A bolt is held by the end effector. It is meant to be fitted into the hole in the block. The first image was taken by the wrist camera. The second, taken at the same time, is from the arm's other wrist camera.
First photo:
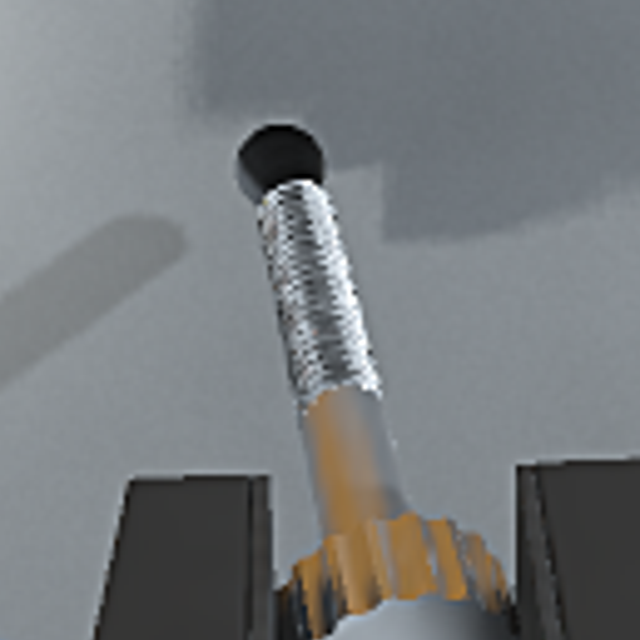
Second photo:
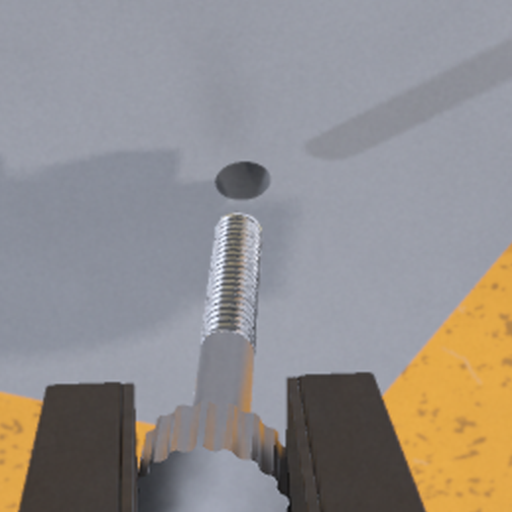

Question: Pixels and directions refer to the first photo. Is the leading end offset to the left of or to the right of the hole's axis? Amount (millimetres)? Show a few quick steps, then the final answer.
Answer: Leading end at (294, 211), hole at (280, 168)
Gap along the axis ≈ 7.6 mm
Pushed straight in, it lands at (294, 167)
Its miss has a component of 14.1 px to the right
Scale that way ≈ 12.29 px/mm
Offset = 14.1 / 12.29 = 1.1 mm
Answer: right, 1.1 mm
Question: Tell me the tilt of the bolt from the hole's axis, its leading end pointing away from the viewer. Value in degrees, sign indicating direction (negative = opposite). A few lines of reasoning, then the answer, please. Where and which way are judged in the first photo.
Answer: Leading end at (294, 211)
30 mm back along its center line: (373, 553)
If it were straight, that would be at (294, 445)
The difference has a component of 122.4 px away from the viewer
At about 16.27 px/mm, that's 122.4 / 16.27 = 7.5 mm
Its rear end leans asin(7.5 / 30) = 14° that way, so its leading end points toward the viewer
Answer: -14
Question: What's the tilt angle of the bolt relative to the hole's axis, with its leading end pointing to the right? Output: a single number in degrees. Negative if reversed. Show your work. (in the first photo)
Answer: Leading end at (294, 211)
30 mm back along its center line: (373, 553)
If it were straight, that would be at (294, 445)
The difference has a component of 80.4 px to the right
At about 16.63 px/mm, that's 80.4 / 16.63 = 4.8 mm
Its rear end leans asin(4.8 / 30) = 9° that way, so its leading end points to the left
Answer: -9
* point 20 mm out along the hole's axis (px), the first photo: (278, 295)
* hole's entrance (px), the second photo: (243, 181)
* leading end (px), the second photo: (239, 231)
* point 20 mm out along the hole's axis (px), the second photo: (258, 323)
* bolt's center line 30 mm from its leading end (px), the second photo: (219, 430)
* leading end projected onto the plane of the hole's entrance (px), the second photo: (234, 181)
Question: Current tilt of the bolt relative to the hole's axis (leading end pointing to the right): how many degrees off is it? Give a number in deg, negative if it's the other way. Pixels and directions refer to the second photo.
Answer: 7
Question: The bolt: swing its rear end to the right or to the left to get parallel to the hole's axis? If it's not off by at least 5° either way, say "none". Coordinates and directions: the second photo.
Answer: right
